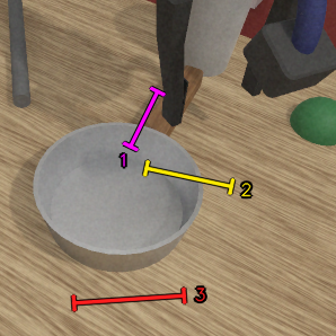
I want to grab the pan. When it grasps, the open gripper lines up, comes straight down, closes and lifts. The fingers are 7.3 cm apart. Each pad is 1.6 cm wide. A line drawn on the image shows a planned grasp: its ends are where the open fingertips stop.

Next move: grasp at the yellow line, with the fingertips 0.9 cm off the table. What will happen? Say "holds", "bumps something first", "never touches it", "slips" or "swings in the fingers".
swings in the fingers
